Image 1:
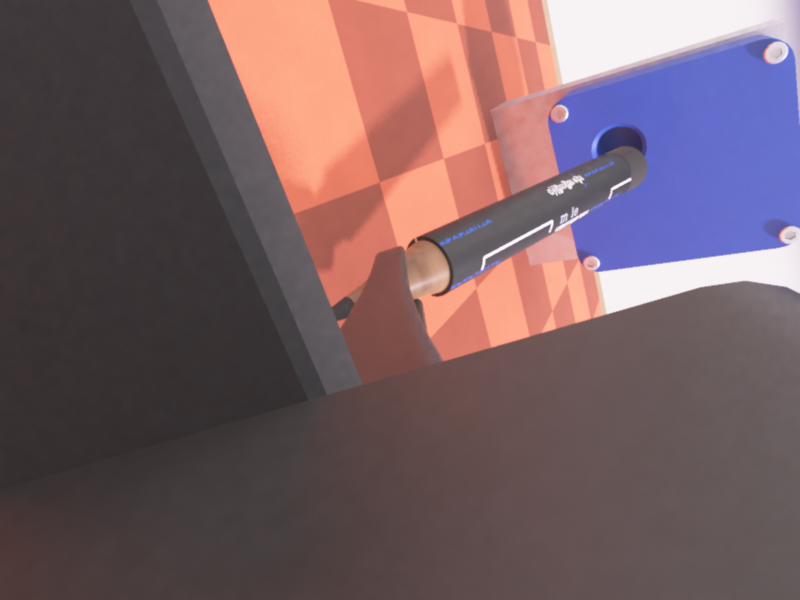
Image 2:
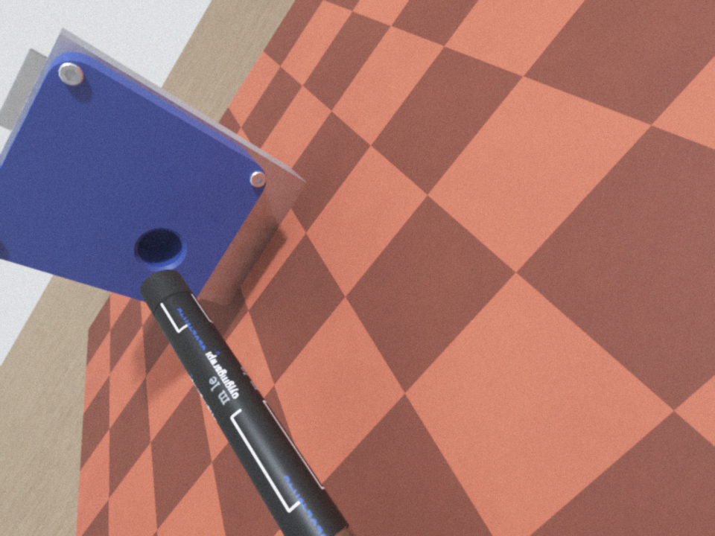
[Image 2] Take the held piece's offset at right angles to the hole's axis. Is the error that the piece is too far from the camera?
No
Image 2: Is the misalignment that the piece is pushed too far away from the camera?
No
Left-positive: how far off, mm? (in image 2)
3.3 mm
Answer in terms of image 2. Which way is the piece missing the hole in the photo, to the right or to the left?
It's missing it to the left.
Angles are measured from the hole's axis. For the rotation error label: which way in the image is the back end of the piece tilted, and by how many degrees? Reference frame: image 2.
Right, 12.5°
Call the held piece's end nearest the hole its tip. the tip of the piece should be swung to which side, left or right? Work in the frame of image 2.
right
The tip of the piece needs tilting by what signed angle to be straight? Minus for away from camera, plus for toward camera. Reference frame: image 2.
-17.4°
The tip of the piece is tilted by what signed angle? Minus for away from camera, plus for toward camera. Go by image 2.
+17.4°
